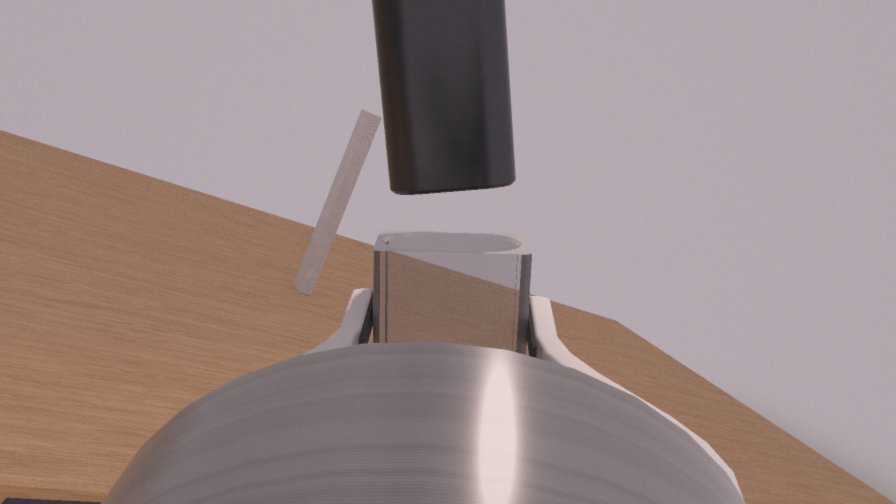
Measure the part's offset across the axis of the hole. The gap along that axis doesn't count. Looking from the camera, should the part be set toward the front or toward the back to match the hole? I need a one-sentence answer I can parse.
It should be set toward the front.
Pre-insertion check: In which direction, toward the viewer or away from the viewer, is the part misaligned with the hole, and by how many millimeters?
Away from the viewer, 7.6 mm
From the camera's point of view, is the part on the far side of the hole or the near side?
The far side
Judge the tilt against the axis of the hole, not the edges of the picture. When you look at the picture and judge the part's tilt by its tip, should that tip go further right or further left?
The tip should go further left.
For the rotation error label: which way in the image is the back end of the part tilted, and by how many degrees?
Left, 6°
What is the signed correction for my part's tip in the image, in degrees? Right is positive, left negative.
-6°
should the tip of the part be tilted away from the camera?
yes
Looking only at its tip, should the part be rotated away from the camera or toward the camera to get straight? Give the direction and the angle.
Away from the camera, 2°
